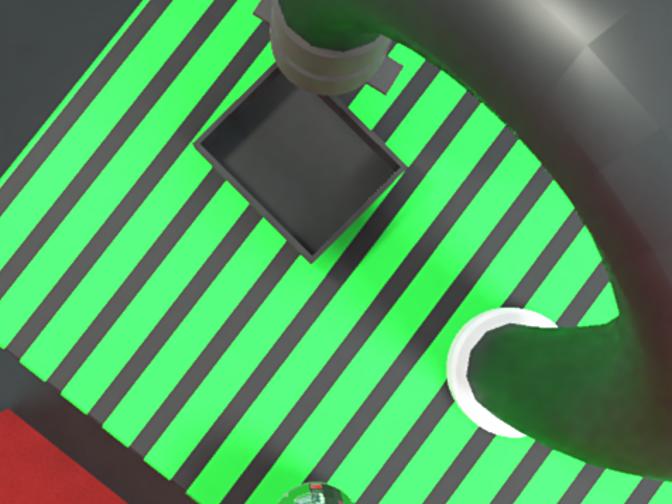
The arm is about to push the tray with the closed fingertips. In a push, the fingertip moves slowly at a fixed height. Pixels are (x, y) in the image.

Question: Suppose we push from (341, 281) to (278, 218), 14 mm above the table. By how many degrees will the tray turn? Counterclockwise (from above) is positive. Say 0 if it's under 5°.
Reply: -27
